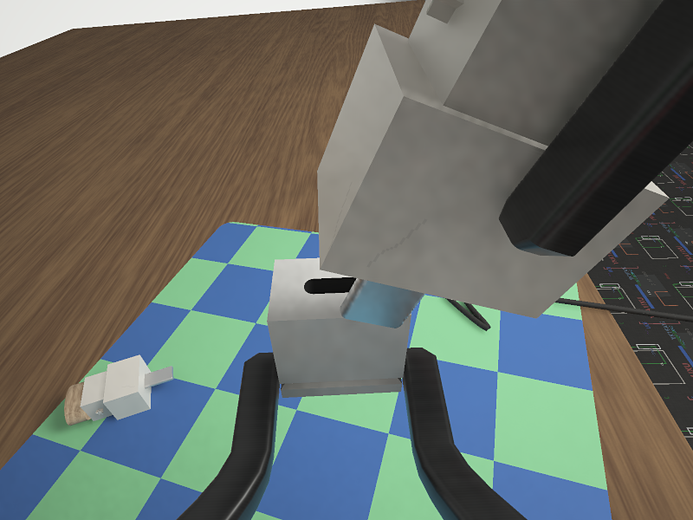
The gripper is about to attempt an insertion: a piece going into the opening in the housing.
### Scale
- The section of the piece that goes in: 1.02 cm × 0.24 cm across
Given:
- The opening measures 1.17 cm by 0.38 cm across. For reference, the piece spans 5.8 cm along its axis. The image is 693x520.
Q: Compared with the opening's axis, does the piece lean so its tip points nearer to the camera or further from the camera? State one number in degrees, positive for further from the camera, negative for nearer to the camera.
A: 2
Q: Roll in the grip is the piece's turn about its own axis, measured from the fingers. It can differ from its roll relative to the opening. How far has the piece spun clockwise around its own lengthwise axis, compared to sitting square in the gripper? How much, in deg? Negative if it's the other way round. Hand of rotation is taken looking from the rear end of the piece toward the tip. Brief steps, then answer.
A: Across its tip, its midline runs from (340, 311) to (398, 323)
Square in the fingers, that would run from (340, 311) to (398, 323)
So it's rolled about 0°
Final answer: 0
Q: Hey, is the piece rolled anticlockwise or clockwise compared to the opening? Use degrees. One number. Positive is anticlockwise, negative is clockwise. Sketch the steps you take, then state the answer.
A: Across its tip, its midline runs from (340, 311) to (398, 323)
Matched to the opening, that would run from (340, 311) to (398, 324)
So it's rolled about 2° anticlockwise
Final answer: 2
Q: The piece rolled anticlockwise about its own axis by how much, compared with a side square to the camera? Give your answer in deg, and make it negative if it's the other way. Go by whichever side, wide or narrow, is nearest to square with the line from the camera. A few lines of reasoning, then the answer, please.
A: Across its tip, its midline runs from (340, 311) to (398, 323)
Square to the camera, that would run from (344, 299) to (396, 336)
So it's rolled about 32° anticlockwise
Final answer: 32
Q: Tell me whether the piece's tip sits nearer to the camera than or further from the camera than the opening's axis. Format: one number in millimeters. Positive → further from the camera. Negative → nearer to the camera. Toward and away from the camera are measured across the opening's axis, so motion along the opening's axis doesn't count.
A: -9.2
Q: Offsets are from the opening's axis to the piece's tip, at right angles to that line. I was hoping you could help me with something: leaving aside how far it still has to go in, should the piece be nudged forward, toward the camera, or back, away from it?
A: back
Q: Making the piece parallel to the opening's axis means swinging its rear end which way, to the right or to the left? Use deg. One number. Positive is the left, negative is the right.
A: 22
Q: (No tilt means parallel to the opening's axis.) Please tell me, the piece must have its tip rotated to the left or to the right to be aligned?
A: To the right.
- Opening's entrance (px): (337, 285)
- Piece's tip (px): (370, 317)
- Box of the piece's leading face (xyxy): [340, 306, 399, 329]
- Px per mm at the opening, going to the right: 5.8
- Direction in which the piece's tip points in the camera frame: [-0.37, 0.69, 0.63]
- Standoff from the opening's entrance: 2.0 mm
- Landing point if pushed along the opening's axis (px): (369, 326)
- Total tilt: 22°
